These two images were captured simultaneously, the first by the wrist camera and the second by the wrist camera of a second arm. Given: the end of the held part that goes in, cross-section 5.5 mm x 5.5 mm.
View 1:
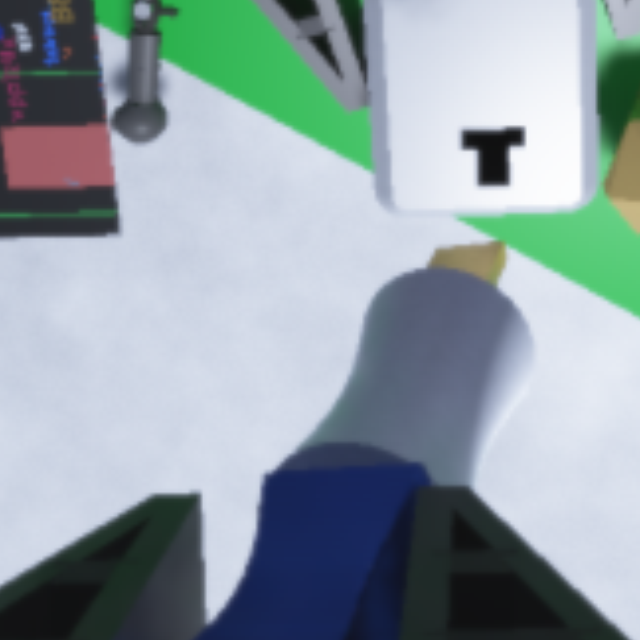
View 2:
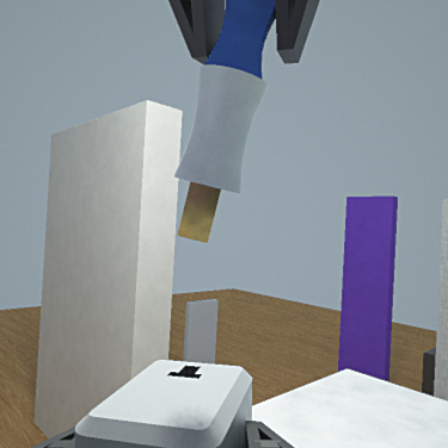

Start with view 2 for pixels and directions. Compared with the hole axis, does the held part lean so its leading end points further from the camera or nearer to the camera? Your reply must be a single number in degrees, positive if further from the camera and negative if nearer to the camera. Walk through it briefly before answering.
If it were straight, the held part would be seen about 89° from end-on
It's seen about 82° from end-on
Its rear end leans 89 - 82 = 7° nearer to the camera, so its leading end points further from the camera
Answer: 7

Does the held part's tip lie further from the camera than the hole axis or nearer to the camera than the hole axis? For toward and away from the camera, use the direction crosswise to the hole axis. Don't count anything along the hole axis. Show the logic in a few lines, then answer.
View 2: leading end at (194, 237), hole at (188, 371)
View 1: leading end at (479, 275), hole at (493, 157)
Let g be the gap along the axis, d the offset away from view 2's camera, and s the offset to the right in view 2
s ≈ 1.0 mm
In view 2 it looks 23.0 mm out along the axis: 0.94 g + 0.33 d = 23.0
In view 1 it looks 8.6 mm out along the axis: 0.45 g + 0.86 d + 0.24 s = 8.6
Solving: g = 25.8 mm, d = -3.8 mm
Answer: nearer

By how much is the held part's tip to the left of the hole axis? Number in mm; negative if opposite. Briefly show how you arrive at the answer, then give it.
Leading end at (194, 237), hole at (188, 371)
Gap along the axis ≈ 25.7 mm
Pushed straight in, it lands at (193, 378)
Its miss has a component of 5.2 px to the right
Scale that way ≈ 5.38 px/mm
Offset = 5.2 / 5.38 = 1.0 mm
Answer: -1.0

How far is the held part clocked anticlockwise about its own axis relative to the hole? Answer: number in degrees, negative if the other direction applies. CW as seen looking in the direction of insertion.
12

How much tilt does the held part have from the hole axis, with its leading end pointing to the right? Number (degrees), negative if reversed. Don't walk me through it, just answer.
-13

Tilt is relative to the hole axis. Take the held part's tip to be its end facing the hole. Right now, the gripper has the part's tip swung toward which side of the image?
Left

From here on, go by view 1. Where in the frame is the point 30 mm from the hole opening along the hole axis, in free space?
(511, 346)

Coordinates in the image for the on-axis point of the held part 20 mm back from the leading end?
(407, 435)

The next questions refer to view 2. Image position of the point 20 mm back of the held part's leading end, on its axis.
(220, 130)

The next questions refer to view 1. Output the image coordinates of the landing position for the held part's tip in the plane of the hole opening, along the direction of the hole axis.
(469, 127)

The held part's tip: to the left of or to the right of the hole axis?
left

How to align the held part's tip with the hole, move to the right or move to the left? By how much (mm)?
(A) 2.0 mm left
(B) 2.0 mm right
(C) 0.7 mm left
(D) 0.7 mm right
B
